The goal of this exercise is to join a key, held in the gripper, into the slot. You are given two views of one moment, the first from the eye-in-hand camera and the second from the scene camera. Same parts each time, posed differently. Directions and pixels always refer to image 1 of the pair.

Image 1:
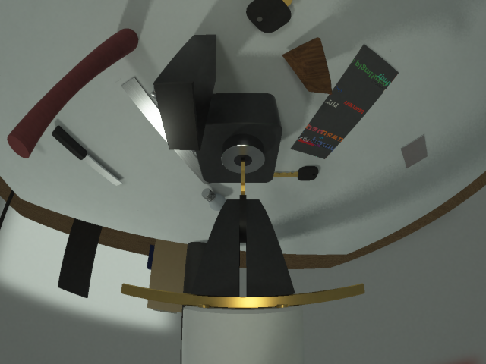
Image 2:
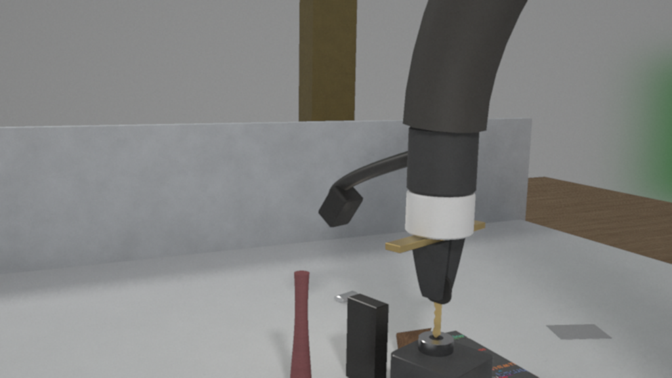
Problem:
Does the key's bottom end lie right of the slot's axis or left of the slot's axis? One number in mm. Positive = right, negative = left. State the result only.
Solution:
0.0

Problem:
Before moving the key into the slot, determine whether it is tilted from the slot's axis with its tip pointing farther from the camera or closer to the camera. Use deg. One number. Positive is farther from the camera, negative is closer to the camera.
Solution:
0

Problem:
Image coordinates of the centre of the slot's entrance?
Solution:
(243, 160)

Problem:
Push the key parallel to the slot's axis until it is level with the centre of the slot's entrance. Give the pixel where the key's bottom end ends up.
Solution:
(243, 160)

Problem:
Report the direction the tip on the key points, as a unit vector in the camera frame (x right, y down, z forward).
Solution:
[0.00, -0.82, 0.57]

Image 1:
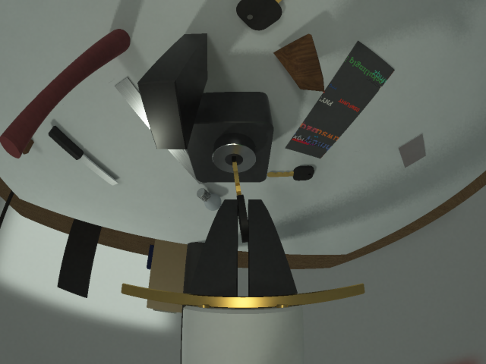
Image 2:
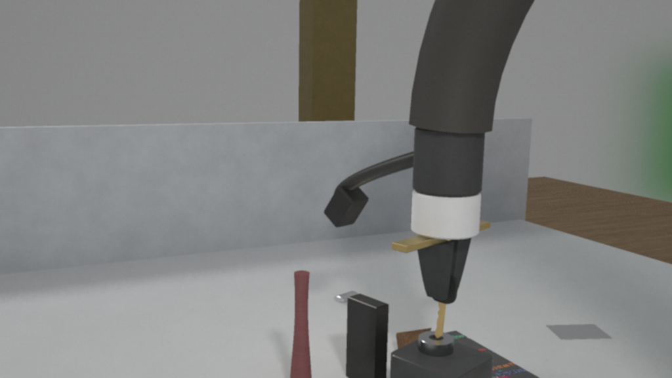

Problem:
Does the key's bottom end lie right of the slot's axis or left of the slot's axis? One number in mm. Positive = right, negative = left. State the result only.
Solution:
0.2

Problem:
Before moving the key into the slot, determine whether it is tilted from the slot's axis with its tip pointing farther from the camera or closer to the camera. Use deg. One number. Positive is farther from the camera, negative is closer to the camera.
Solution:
1

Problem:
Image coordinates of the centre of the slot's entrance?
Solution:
(234, 159)

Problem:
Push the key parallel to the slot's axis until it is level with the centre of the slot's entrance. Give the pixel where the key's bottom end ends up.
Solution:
(234, 161)

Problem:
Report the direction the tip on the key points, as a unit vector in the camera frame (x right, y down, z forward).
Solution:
[-0.13, -0.81, 0.57]
